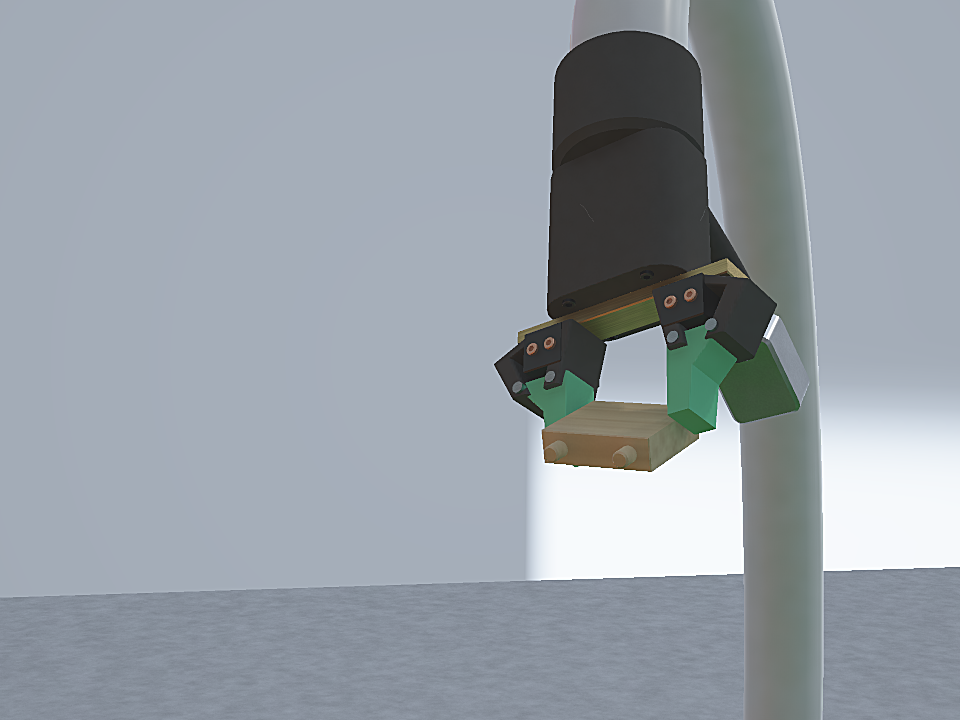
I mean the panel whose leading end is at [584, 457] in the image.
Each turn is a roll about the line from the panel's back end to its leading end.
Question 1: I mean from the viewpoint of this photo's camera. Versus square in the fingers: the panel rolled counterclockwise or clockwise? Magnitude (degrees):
18° clockwise
